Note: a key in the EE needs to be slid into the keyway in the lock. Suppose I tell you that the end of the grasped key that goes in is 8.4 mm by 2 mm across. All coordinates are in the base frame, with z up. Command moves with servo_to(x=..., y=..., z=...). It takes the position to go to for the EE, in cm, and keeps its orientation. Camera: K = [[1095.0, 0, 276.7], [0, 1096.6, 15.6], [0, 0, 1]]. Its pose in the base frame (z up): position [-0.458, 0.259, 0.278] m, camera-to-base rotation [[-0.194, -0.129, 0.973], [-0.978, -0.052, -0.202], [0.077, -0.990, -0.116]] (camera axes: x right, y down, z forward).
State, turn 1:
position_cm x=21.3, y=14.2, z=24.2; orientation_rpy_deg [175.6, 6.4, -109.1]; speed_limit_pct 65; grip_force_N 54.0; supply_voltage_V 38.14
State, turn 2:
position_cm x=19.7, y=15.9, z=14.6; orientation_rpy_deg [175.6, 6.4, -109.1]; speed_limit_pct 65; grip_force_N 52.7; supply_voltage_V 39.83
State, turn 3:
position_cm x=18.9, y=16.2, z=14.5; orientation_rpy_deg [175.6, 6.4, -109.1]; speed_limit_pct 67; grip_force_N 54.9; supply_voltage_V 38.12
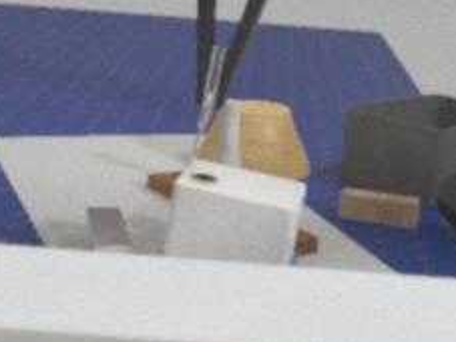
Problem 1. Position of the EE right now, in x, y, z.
x=18.9, y=16.2, z=14.5
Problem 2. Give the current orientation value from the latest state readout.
[175.6, 6.4, -109.1]
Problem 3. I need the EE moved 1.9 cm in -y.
servo_to(x=18.9, y=14.3, z=14.5)
